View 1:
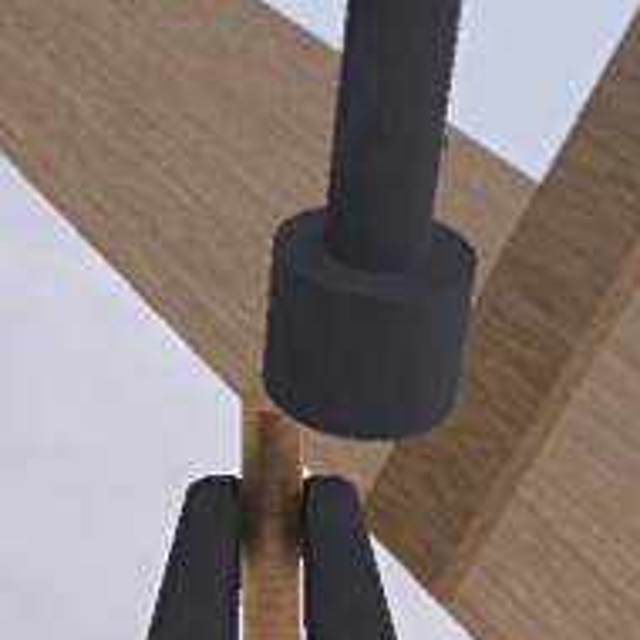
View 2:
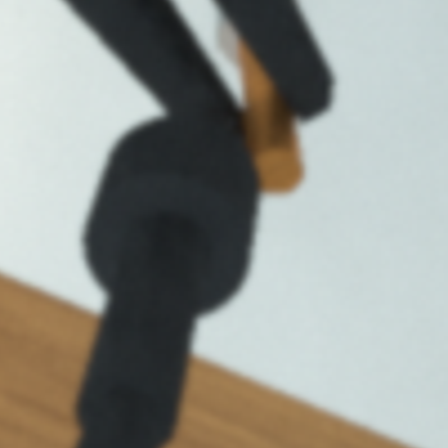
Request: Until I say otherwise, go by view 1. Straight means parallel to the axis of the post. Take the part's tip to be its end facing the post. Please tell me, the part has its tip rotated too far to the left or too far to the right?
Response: Too far to the left.
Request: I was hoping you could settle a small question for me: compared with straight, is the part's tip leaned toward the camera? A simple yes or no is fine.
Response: No
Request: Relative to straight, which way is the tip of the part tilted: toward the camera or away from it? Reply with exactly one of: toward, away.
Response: away
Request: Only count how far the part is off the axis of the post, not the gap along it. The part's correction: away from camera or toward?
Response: Away from the camera.
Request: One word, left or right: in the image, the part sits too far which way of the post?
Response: right
